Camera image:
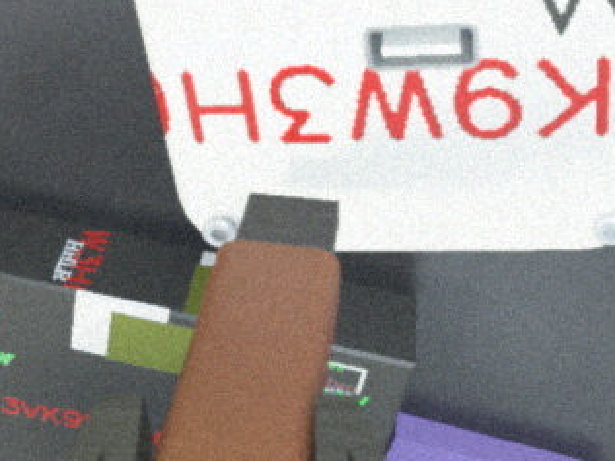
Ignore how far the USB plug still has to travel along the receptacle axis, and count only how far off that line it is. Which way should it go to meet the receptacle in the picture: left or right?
Right
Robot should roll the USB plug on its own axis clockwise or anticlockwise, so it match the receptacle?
anticlockwise
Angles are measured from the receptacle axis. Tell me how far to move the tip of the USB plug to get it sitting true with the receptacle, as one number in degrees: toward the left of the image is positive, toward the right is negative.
2°
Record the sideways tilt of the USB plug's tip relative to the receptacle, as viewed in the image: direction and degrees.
Right, 2°
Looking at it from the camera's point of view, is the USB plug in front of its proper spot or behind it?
behind
